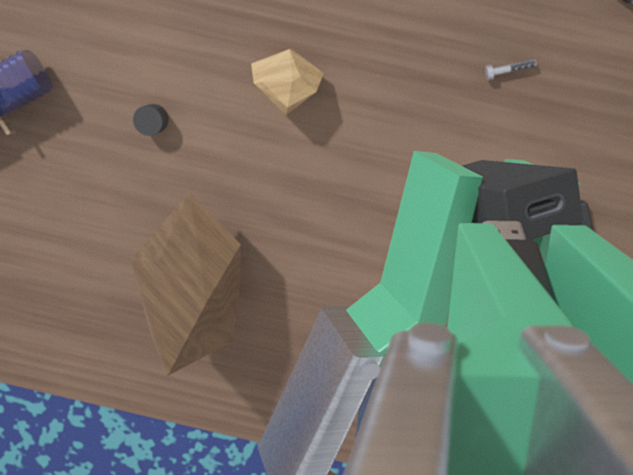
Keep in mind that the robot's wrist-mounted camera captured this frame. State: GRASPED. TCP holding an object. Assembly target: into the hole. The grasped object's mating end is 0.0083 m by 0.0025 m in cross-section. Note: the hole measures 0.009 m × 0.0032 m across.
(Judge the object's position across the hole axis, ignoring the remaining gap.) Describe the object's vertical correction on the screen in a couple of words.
Move it up

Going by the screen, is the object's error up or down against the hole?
The error is down on the screen.

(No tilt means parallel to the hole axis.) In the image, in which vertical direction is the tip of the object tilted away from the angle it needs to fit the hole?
Up

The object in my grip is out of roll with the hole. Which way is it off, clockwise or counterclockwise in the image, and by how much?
Clockwise, by 10°.

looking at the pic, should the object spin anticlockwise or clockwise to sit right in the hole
anticlockwise

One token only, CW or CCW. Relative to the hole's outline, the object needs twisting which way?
CCW

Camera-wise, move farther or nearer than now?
Farther

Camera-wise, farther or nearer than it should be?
Nearer

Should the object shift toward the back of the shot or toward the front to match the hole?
Toward the back

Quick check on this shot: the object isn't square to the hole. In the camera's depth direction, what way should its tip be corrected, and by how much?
Toward the camera, 7°
